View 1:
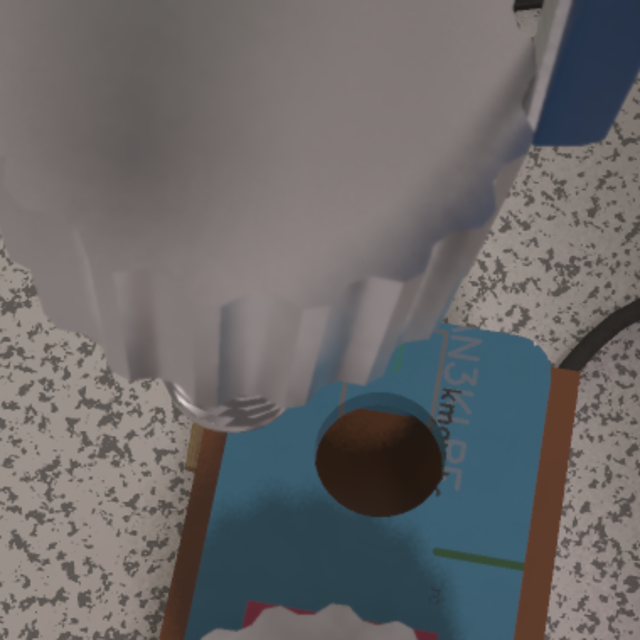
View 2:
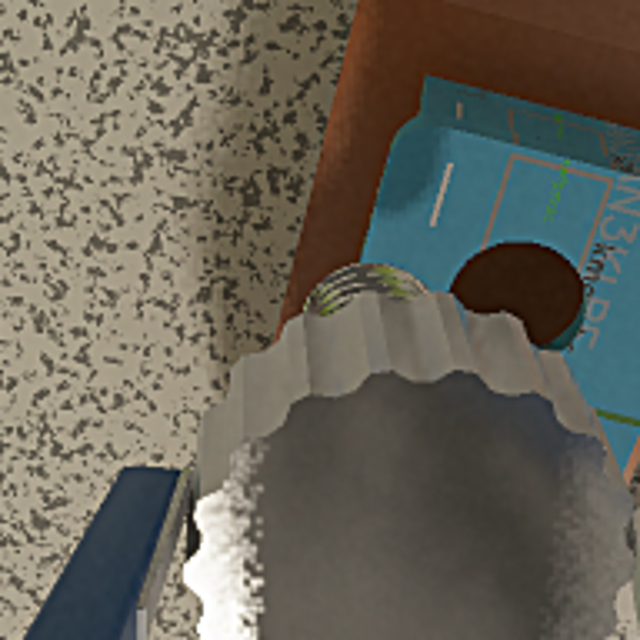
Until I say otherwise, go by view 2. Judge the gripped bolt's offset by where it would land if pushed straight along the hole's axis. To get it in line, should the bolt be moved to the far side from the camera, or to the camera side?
To the far side from the camera, 6.2 mm.
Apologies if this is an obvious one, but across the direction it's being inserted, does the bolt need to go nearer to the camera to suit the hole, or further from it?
further
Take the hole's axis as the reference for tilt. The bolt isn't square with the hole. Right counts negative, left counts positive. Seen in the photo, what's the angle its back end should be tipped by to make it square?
8°
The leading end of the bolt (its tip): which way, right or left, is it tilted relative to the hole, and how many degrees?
Left, 8°
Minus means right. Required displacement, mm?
-21.5 mm
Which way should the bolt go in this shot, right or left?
It should go right.
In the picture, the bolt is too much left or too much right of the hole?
Too much left
